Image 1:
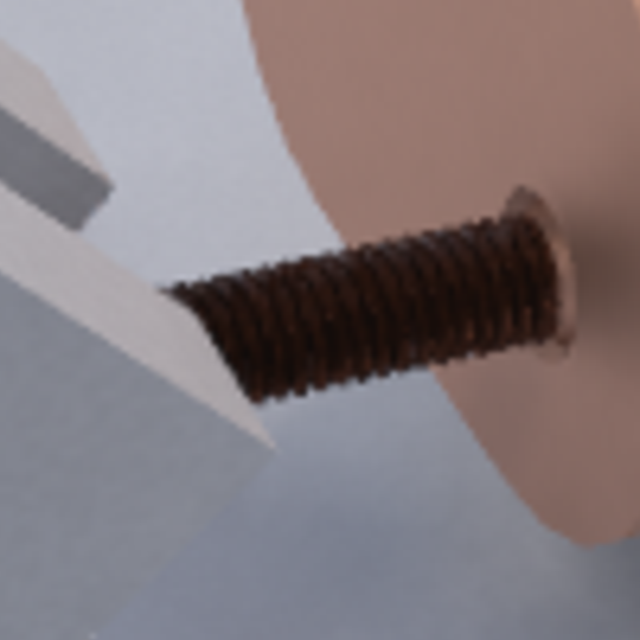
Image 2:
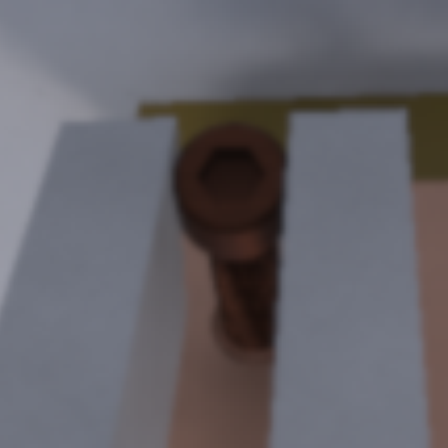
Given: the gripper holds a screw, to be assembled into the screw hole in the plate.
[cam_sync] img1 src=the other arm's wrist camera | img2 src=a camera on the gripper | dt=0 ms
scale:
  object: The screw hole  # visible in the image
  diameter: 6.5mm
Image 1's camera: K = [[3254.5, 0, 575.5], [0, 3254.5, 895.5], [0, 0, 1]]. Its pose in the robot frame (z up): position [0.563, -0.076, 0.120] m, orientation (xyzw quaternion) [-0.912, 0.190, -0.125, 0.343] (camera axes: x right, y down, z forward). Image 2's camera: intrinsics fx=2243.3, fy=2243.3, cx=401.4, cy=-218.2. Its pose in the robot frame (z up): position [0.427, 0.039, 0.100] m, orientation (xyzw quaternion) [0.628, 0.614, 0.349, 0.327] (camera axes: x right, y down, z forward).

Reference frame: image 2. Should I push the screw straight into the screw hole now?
Yes. It's lined up and straight, so push it straight in.
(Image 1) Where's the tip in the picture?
(534, 277)
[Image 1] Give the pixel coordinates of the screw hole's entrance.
(537, 276)
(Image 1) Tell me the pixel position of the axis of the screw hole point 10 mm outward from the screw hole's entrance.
(329, 320)
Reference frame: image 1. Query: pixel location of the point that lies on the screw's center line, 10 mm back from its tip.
(326, 321)
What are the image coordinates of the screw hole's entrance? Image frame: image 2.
(255, 321)
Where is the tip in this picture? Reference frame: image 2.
(255, 321)
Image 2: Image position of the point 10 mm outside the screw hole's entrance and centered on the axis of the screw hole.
(248, 281)
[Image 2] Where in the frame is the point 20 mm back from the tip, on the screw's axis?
(241, 237)
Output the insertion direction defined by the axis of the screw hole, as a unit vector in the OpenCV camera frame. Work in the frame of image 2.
[0.00, 0.54, 0.84]
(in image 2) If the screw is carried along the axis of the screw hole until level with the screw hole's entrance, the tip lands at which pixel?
(255, 321)
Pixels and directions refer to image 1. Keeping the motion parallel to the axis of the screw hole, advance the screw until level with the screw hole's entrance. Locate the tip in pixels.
(537, 276)
